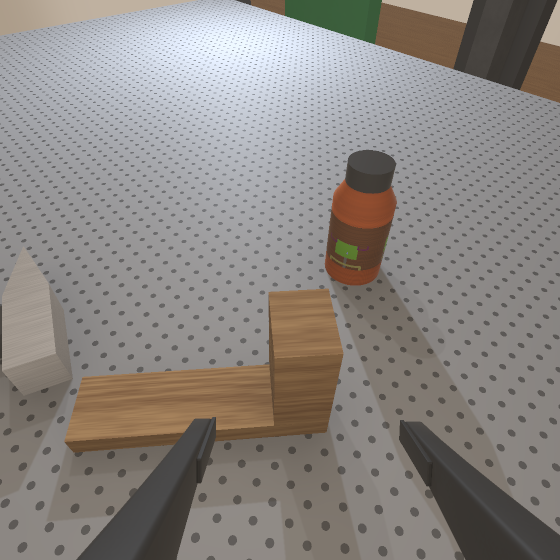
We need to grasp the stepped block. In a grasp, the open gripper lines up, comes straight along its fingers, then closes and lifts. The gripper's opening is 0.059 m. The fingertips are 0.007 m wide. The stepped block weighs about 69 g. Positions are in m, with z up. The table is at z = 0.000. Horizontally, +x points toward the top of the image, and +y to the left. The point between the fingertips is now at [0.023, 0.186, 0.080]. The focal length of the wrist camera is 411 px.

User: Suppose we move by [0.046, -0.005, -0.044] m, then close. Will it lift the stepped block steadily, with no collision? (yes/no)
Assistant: yes

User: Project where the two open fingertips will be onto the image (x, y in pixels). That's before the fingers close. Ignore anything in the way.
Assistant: [246, 374] and [370, 376]
